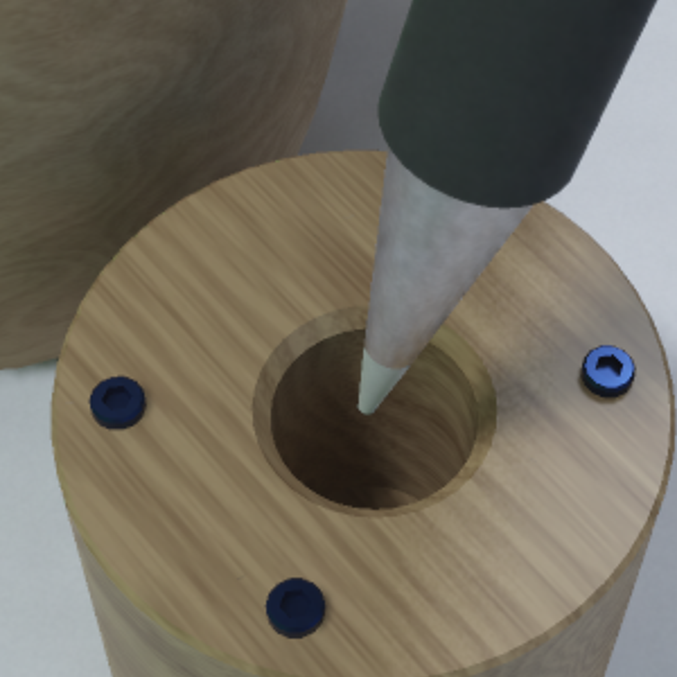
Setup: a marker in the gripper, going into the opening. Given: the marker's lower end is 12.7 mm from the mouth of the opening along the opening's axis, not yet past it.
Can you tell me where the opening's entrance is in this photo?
[375, 407]

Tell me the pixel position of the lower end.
[366, 407]

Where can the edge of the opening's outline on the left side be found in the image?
[270, 403]

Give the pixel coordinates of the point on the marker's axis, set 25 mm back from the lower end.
[427, 257]

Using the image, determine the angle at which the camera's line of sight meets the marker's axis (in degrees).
37.7

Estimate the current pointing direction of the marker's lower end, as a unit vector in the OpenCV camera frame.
[-0.26, 0.63, 0.74]

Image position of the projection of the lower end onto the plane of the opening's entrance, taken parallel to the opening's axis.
[364, 464]

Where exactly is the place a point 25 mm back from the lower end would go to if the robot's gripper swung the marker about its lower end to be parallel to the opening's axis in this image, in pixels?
[370, 272]

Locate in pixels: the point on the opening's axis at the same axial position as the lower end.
[377, 347]

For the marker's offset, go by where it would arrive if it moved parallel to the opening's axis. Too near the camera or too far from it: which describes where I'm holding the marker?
Too near the camera.

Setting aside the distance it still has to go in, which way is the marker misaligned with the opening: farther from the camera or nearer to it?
Nearer

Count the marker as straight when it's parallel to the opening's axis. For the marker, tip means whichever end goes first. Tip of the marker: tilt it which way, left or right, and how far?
12.3° to the right

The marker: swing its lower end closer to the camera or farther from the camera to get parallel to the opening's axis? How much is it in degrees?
5.7 degrees farther

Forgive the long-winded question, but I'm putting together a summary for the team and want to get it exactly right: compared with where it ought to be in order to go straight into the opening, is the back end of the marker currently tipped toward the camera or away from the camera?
Away
